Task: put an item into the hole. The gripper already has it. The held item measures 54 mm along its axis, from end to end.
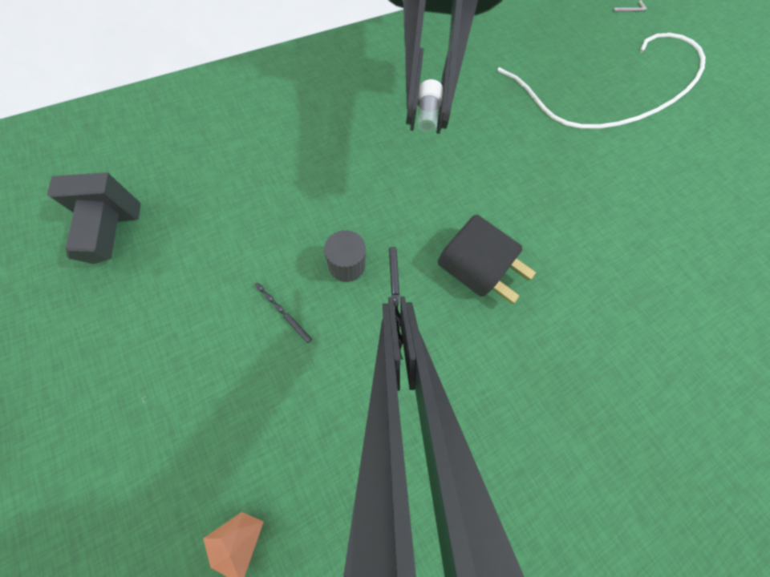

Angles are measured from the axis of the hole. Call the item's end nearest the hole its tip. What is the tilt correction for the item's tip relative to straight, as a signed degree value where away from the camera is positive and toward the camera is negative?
-5°
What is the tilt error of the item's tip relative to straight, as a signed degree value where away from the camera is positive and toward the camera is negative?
+5°
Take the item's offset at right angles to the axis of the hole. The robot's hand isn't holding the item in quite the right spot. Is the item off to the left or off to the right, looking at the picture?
It's off to the left.
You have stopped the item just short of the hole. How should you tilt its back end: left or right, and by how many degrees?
Left, 10°
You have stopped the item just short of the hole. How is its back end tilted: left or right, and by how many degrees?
Right, 10°
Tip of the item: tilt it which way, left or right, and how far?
10° to the right
